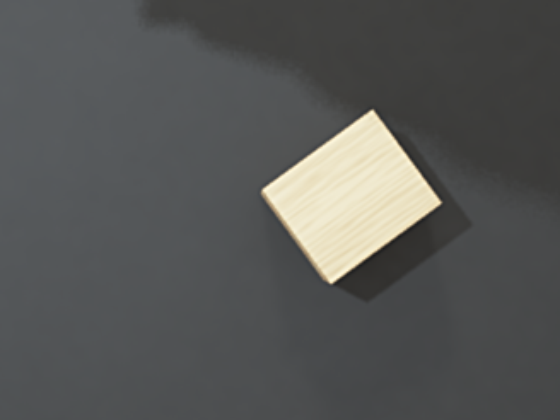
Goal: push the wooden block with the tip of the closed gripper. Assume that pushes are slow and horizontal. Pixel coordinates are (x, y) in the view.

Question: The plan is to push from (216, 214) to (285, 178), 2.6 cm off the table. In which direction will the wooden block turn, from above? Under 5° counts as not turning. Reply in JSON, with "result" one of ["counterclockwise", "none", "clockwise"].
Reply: {"result": "clockwise"}
